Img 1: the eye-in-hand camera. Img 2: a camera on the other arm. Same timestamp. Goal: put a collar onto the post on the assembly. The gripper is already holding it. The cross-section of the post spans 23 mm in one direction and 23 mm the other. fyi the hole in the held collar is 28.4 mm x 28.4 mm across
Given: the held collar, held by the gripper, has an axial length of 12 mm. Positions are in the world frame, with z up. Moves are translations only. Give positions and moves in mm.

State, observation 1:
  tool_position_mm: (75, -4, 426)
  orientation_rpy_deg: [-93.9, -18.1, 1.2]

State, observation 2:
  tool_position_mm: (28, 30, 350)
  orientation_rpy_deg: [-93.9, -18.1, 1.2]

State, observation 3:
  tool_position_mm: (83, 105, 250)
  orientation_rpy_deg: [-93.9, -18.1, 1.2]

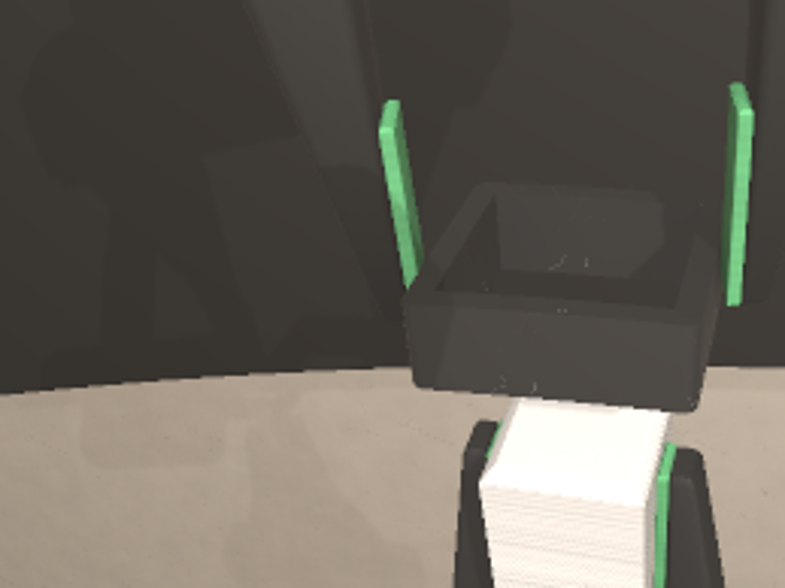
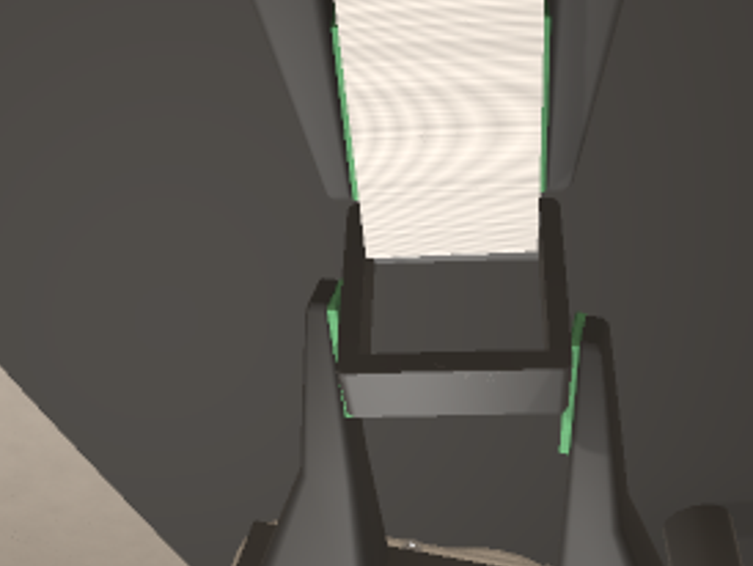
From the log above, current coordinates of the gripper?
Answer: (83, 105, 250)
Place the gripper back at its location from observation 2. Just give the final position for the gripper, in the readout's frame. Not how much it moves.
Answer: (28, 30, 350)
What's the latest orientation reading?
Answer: [-93.9, -18.1, 1.2]
